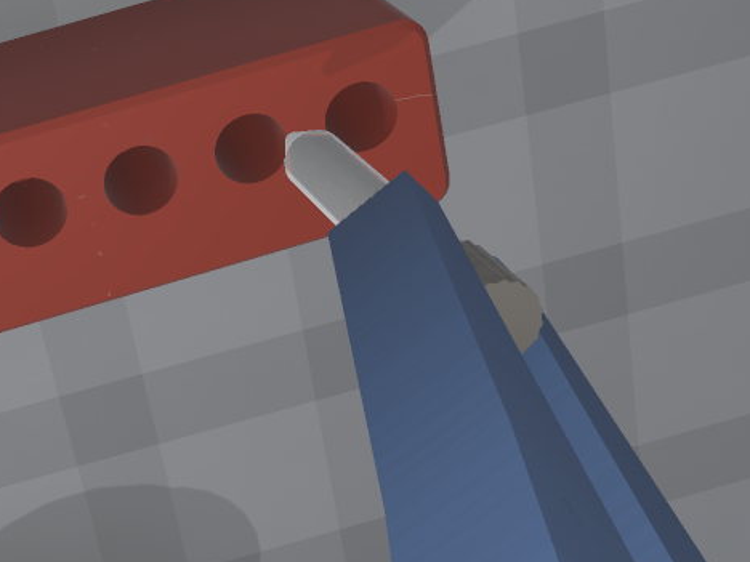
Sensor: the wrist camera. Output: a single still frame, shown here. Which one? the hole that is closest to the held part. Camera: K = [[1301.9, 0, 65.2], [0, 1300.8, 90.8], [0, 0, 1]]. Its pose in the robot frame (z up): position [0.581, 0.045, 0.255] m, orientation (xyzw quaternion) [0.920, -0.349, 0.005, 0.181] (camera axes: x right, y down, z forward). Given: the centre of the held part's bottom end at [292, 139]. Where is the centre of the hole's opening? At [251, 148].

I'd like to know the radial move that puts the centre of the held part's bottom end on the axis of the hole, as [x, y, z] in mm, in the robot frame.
[-6.6, -1.5, 0.0]
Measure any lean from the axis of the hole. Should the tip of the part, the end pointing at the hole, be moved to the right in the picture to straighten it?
Yes
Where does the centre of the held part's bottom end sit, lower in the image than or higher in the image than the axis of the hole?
Higher
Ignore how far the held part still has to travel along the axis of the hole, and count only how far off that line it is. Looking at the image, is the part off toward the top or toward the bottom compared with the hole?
It's off toward the top of the image.
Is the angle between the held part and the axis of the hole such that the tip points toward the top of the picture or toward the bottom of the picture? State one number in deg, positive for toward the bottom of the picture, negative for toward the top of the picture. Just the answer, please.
0.3
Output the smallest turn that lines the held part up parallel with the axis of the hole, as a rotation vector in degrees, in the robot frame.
[-3, -4, 0]
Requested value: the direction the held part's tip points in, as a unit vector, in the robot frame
[-0.07, 0.05, -1.00]
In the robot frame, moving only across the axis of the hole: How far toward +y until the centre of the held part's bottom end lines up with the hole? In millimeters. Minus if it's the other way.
-1.5
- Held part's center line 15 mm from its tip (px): [329, 173]
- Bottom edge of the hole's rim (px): [249, 183]
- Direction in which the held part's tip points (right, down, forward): [-0.22, -0.32, 0.92]
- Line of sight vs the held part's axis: 30.9°
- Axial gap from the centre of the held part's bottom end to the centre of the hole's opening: 9.9 mm
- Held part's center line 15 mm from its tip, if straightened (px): [321, 174]
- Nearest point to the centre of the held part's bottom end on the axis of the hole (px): [267, 170]
